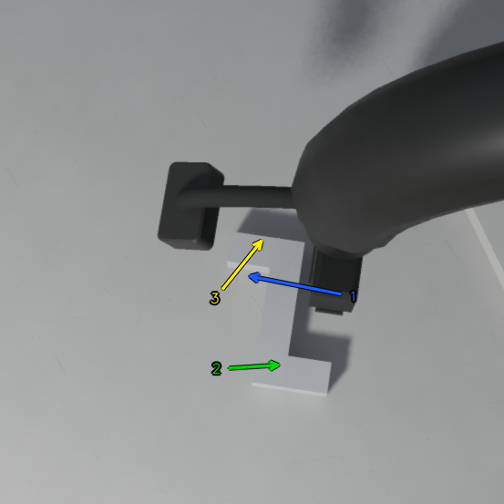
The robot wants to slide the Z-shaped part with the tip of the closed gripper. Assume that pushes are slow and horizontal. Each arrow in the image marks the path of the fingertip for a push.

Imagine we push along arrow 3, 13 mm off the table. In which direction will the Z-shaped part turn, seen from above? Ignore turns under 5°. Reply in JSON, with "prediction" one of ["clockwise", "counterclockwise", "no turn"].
{"prediction": "clockwise"}
